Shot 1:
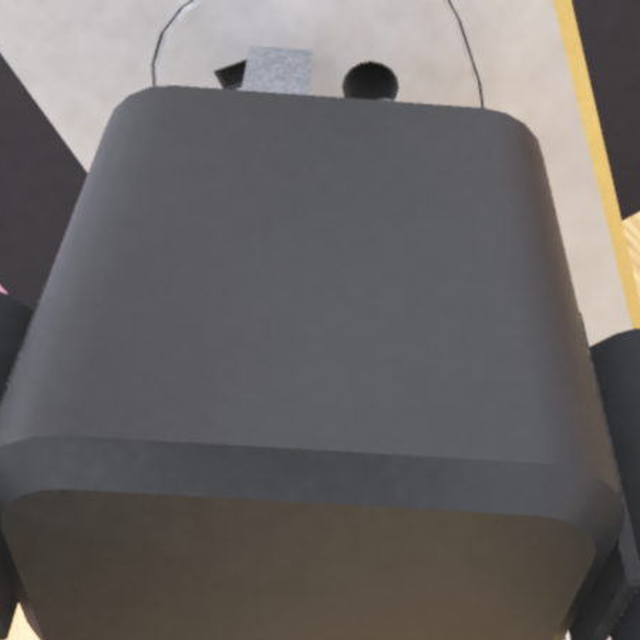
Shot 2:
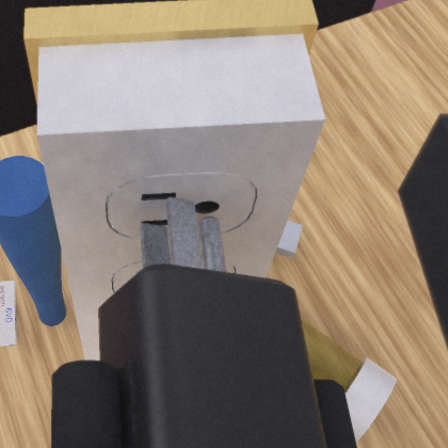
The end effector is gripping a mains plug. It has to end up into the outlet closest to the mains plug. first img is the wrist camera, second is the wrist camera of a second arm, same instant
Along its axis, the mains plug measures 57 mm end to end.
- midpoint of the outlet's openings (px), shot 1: x=319, y=104
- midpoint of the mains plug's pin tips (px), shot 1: x=328, y=111
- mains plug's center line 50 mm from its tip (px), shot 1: x=303, y=510
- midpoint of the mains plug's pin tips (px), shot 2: x=186, y=216
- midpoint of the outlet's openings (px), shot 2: x=180, y=208
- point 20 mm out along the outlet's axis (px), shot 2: x=189, y=293
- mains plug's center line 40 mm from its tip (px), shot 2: x=207, y=401
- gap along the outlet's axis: 2.0 mm
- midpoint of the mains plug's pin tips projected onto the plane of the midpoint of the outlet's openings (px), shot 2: x=185, y=208
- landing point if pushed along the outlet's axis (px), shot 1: x=329, y=101
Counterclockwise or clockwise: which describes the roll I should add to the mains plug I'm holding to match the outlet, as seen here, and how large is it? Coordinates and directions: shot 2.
Counterclockwise, 26°.
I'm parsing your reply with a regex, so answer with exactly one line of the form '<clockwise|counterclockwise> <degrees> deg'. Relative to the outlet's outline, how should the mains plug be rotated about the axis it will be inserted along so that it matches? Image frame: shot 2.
counterclockwise 26 deg
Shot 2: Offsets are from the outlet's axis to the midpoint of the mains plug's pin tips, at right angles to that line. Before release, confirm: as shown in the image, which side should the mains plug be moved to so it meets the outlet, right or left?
Left
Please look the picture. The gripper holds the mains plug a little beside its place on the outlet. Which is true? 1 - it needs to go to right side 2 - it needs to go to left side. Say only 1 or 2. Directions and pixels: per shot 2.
2
